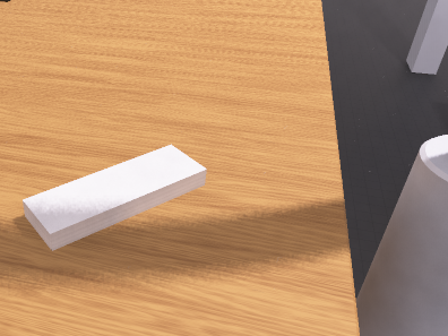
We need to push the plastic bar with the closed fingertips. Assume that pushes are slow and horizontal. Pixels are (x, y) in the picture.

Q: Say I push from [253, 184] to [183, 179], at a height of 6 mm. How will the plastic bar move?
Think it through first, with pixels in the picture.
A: In the picture, it goes mostly left.
The center of mass is at [117, 192].
The push's line passes above the center of mass.
Pushing left, above the center of mass, turns it counterclockwise.
Answer: It slides, and turns counterclockwise by about 10° (seen from above).
